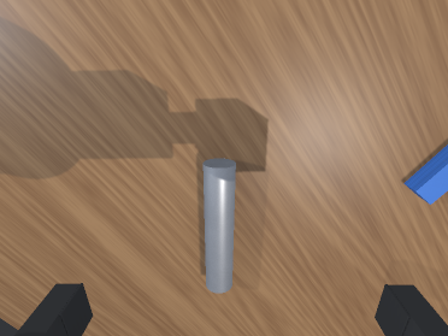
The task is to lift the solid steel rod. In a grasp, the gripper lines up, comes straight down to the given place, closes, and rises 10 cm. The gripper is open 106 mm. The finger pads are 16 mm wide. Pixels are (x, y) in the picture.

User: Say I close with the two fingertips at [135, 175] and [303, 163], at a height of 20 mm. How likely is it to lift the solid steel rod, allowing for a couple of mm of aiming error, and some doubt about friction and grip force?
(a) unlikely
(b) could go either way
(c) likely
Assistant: a
